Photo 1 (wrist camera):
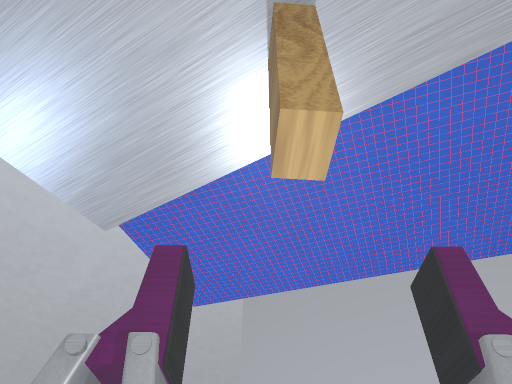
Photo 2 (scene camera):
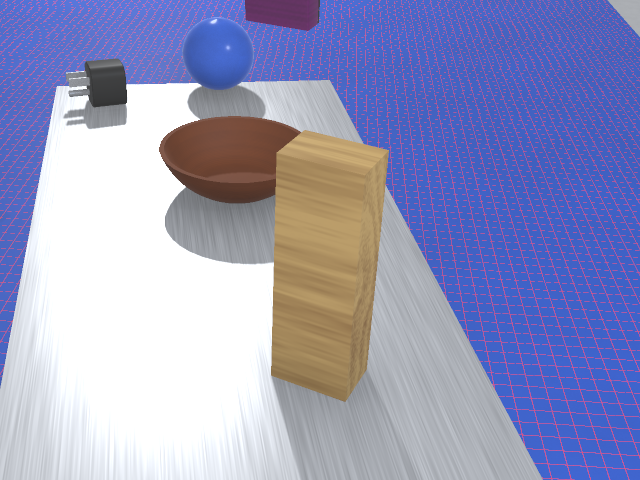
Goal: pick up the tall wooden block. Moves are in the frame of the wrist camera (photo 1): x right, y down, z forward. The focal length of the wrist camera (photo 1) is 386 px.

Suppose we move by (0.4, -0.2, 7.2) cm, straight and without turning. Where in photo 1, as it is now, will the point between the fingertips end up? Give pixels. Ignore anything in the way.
(294, 234)

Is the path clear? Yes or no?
Yes

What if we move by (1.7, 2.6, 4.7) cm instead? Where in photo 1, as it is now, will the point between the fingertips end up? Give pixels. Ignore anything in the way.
(330, 305)

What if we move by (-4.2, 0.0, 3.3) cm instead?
(186, 250)

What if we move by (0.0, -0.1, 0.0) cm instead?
(304, 262)

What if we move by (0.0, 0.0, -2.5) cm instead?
(318, 287)

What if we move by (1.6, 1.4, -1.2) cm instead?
(368, 328)

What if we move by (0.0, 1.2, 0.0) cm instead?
(305, 305)

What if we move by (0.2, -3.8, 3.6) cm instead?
(299, 154)
